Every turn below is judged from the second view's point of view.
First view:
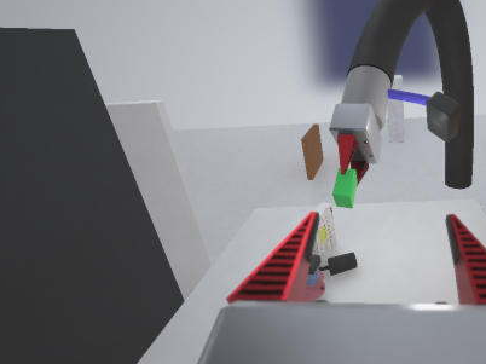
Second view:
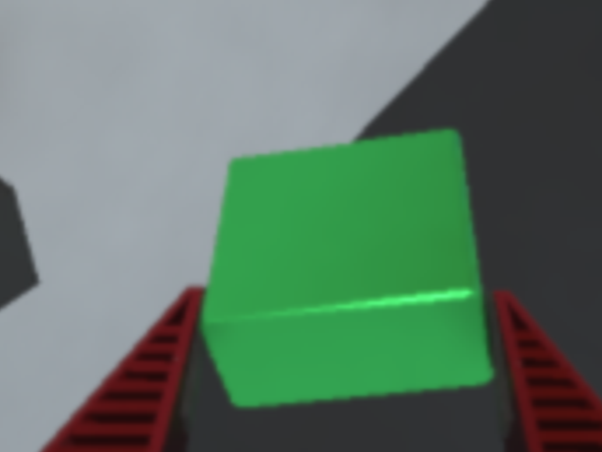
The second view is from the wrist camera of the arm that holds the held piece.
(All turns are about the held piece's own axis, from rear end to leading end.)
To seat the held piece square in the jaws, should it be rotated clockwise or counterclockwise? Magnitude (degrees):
Clockwise, 11°
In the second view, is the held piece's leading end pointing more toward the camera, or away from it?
Away
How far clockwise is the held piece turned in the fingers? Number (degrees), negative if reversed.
-11
